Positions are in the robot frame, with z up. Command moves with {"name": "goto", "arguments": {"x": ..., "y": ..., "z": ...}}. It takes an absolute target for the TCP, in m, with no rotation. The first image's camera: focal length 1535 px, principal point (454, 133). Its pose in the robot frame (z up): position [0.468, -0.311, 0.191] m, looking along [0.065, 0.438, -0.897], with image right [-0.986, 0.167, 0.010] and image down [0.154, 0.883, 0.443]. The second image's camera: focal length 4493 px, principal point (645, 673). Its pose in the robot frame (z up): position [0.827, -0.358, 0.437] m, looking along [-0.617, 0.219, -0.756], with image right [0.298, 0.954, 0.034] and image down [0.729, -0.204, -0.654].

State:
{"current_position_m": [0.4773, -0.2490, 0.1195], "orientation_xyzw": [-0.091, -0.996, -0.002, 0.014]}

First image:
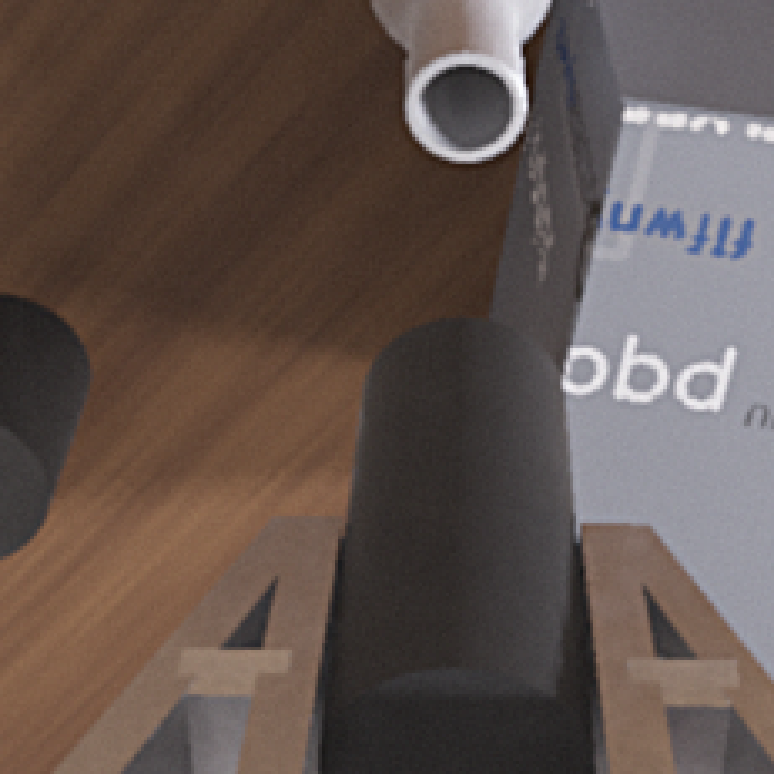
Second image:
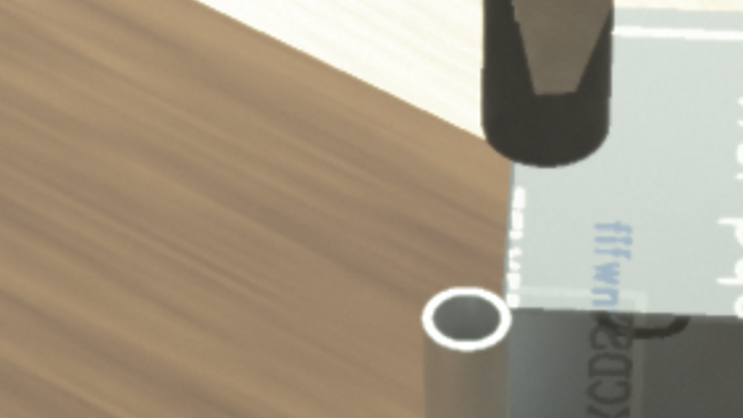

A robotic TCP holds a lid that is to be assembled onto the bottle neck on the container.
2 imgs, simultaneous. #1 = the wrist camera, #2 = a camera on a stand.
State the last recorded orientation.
[-0.091, -0.996, -0.002, 0.014]
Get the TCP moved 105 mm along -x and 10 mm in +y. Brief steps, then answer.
Now at [0.4773, -0.2490, 0.1195]
Move by [-0.1050, 0.0100, 0.0000]
x: 0.4773 - 0.1050 = 0.3723
y: -0.2490 + 0.0100 = -0.2390
z: 0.1195 + 0.0000 = 0.1195
Answer: {"name": "goto", "arguments": {"x": 0.3723, "y": -0.2390, "z": 0.1195}}
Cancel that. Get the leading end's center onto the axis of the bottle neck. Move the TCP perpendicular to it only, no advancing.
{"name": "goto", "arguments": {"x": 0.4753, "y": -0.2572, "z": 0.1195}}
